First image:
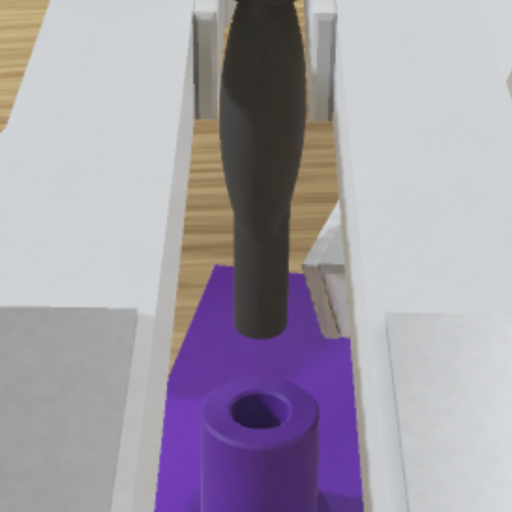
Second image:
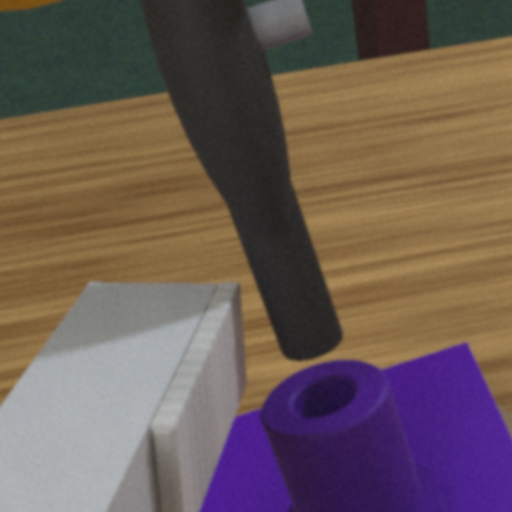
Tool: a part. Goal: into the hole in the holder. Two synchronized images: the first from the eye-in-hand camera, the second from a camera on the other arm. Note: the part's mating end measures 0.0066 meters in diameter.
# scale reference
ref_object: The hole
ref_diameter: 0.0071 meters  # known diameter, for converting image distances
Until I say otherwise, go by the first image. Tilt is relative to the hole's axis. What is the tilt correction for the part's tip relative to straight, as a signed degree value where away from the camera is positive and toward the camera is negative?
-4°
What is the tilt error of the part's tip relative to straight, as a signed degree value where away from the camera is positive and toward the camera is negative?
+4°
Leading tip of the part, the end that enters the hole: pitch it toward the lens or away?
Toward the lens
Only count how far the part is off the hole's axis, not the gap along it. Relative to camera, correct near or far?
Near
